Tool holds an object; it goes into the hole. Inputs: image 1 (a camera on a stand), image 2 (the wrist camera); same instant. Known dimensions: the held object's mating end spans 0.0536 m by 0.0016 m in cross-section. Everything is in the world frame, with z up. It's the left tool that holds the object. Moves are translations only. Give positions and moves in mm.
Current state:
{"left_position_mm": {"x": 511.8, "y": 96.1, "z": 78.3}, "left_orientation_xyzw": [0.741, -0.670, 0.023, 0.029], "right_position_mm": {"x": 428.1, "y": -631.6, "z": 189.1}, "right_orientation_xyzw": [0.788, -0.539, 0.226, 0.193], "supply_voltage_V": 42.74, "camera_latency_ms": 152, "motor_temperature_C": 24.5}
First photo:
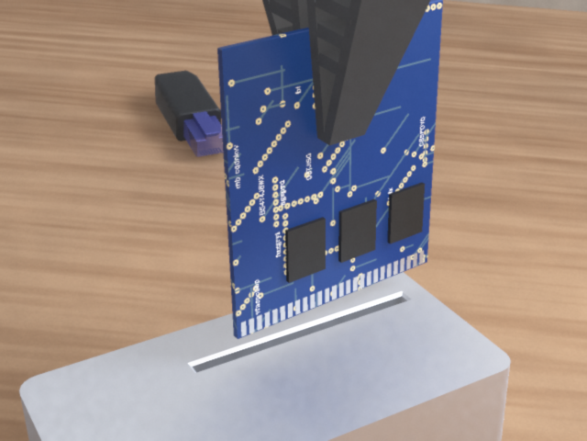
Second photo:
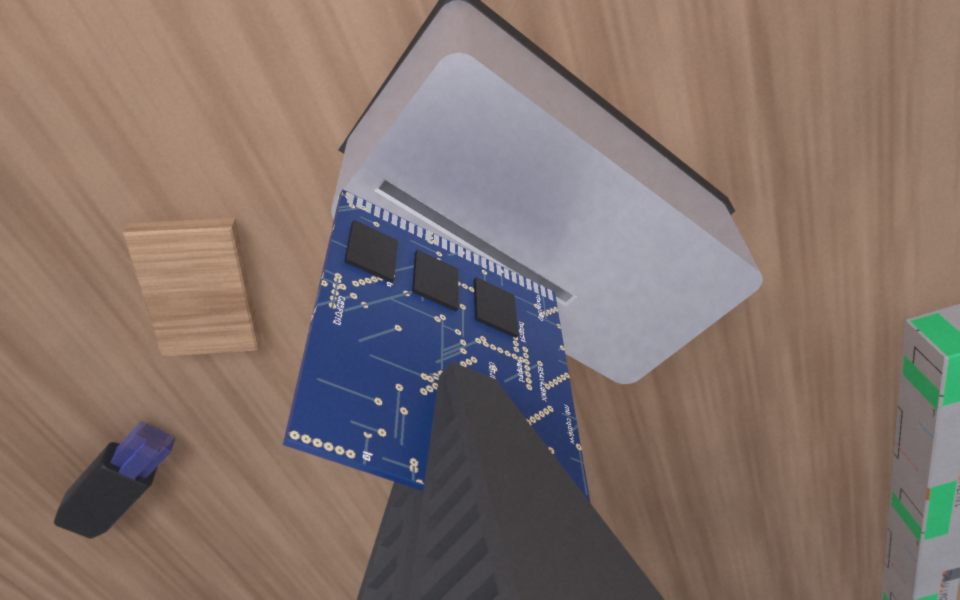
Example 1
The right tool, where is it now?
{"x": 428.1, "y": -631.6, "z": 189.1}
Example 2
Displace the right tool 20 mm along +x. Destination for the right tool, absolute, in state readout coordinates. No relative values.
{"x": 448.1, "y": -631.6, "z": 189.1}
